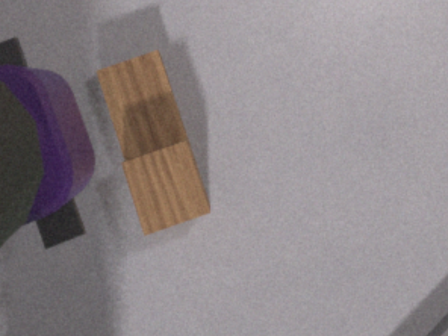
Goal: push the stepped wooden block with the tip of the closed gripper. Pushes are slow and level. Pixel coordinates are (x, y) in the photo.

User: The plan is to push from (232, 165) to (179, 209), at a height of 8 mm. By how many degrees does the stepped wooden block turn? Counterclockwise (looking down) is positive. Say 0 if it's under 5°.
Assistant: -25
